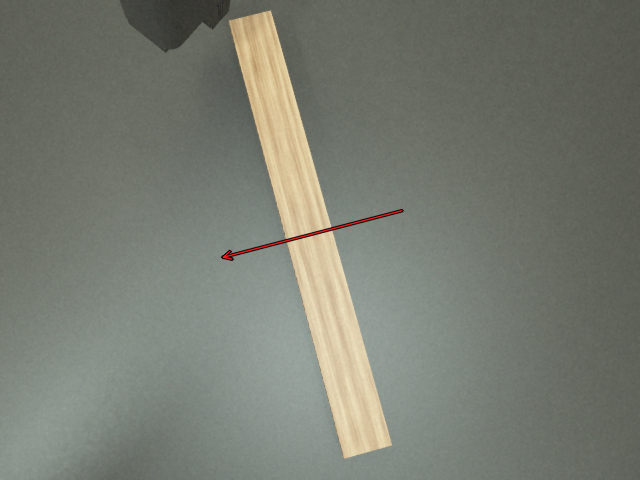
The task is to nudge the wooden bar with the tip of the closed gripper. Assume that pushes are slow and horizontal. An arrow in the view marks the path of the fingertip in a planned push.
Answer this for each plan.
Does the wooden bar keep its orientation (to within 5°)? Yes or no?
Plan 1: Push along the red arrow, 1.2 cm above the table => No
